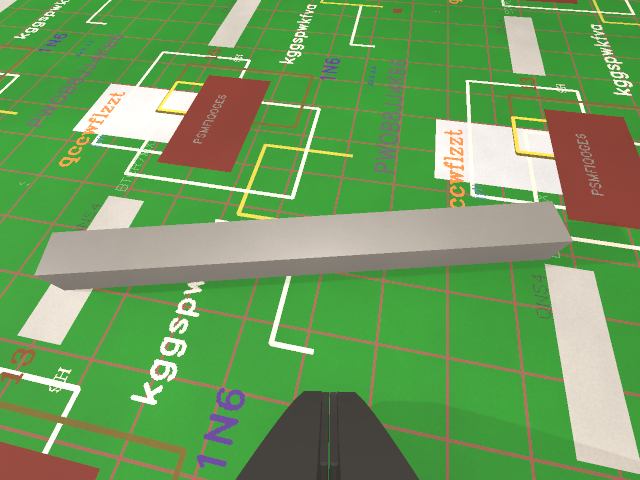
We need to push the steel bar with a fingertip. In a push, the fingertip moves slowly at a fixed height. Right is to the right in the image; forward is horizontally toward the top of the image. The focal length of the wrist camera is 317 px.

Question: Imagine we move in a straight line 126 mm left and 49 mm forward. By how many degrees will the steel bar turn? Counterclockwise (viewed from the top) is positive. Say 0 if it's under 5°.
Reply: 0
